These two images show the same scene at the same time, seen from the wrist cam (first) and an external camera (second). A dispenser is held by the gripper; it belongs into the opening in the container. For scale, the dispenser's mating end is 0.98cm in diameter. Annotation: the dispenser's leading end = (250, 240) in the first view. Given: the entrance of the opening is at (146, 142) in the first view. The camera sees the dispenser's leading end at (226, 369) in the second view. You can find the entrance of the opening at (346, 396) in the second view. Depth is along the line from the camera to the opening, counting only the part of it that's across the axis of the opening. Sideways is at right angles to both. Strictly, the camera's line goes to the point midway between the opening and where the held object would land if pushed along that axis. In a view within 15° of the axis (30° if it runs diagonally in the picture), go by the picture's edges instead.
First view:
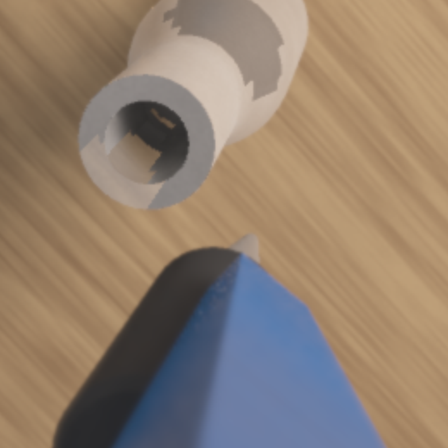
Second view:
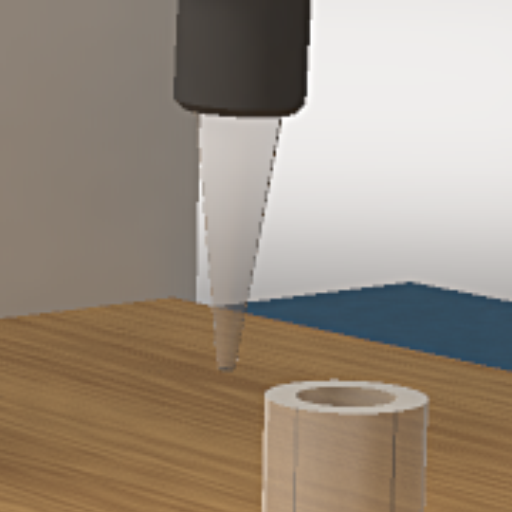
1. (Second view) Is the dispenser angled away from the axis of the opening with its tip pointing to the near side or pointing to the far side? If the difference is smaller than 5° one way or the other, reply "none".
none

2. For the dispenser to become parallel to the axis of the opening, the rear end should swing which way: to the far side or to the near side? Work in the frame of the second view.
Far side

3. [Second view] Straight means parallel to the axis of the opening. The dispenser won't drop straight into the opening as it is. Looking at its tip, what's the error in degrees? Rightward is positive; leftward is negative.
-2°

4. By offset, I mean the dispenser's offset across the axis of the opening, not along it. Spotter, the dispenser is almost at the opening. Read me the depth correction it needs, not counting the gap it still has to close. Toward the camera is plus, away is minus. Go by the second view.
+12.7 mm

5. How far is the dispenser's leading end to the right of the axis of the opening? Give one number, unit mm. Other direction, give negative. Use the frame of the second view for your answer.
-13.4

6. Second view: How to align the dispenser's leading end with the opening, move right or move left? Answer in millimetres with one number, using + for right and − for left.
+13.4
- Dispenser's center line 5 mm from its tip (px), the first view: (245, 250)
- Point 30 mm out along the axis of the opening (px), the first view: (98, 202)
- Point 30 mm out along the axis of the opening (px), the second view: (354, 120)
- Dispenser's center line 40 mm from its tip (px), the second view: (243, 14)
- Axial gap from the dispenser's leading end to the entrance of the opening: 0.2 mm
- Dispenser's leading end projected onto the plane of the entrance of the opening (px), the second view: (226, 370)
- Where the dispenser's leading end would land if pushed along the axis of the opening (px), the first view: (250, 240)

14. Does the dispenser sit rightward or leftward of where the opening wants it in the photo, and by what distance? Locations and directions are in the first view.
Rightward, 17.8 mm

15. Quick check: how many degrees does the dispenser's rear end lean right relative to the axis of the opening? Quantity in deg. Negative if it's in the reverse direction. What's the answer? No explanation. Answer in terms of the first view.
-2

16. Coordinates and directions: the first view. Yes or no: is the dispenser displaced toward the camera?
No

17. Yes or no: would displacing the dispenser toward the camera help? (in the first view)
Yes
